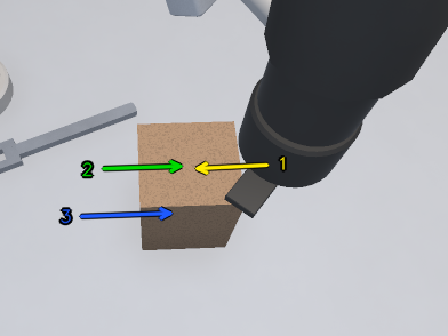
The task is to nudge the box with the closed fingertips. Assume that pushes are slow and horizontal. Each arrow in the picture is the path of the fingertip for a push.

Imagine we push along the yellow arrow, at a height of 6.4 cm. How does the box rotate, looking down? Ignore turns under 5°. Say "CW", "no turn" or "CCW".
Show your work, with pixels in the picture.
The push goes from (266, 165) to (197, 168).
In the picture, it goes mostly left.
The center of mass is at (184, 190). Projected to the push's height, it's at (186, 182).
The push's line passes above the center of mass.
Pushing left, above the center of mass, turns it counterclockwise.
Answer: CCW
